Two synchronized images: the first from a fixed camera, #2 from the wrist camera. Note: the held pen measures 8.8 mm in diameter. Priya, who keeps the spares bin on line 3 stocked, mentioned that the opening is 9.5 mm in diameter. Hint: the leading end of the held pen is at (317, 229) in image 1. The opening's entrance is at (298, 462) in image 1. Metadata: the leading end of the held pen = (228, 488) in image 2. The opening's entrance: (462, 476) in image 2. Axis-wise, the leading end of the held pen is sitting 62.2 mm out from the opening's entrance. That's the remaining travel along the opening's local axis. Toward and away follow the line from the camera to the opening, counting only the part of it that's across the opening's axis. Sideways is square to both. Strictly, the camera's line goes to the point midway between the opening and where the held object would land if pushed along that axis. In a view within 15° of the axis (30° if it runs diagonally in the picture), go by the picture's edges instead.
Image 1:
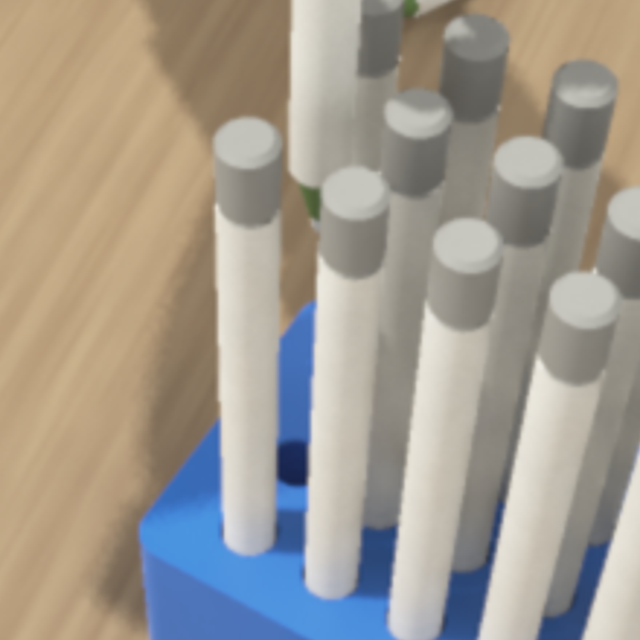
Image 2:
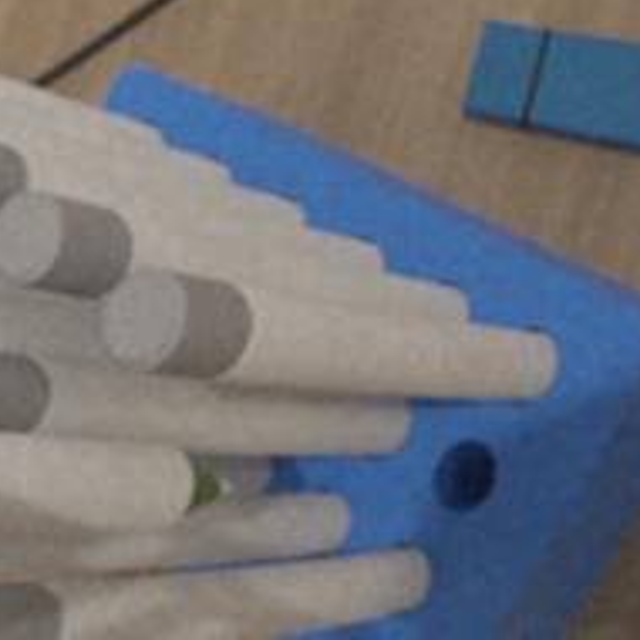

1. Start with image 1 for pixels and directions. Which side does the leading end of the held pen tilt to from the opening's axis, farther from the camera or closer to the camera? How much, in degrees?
0 deg
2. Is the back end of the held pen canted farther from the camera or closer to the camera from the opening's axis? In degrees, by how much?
0 deg
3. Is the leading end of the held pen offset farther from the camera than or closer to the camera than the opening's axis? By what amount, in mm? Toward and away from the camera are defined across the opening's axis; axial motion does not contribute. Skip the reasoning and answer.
0.2 mm farther
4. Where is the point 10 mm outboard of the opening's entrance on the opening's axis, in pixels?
(299, 430)
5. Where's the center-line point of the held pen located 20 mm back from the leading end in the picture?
(321, 135)
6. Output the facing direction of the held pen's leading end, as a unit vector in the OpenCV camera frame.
[0.00, 0.54, 0.84]
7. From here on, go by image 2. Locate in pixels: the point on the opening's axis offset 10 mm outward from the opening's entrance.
(435, 478)
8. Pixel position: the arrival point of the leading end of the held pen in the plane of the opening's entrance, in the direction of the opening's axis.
(452, 478)
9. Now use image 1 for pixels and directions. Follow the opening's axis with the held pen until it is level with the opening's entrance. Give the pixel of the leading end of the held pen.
(307, 461)
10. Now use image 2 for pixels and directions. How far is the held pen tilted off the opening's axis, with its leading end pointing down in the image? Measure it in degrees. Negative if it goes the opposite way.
0
